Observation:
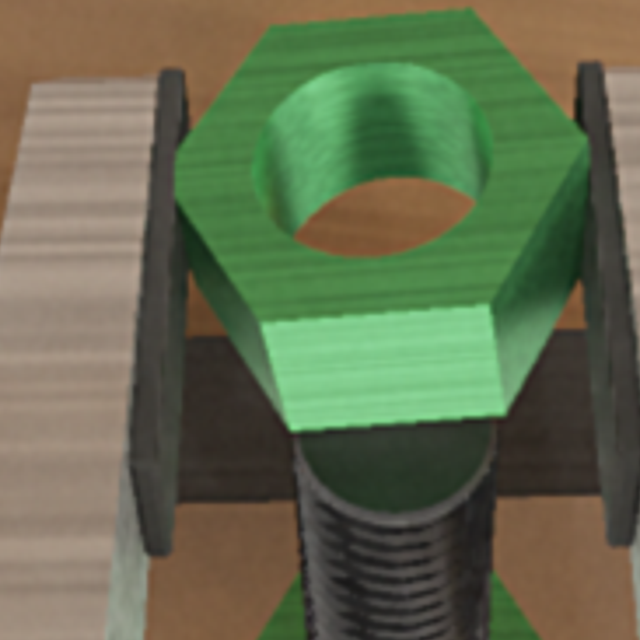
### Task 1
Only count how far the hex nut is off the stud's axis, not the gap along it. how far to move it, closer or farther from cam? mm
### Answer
closer, 4.7 mm

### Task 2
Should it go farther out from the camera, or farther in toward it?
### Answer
Farther in toward the camera, 4.7 mm.

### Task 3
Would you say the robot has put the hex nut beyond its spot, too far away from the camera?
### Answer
Yes

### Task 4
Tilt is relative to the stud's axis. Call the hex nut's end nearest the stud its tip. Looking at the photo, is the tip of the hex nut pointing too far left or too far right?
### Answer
It's pointing too far right.
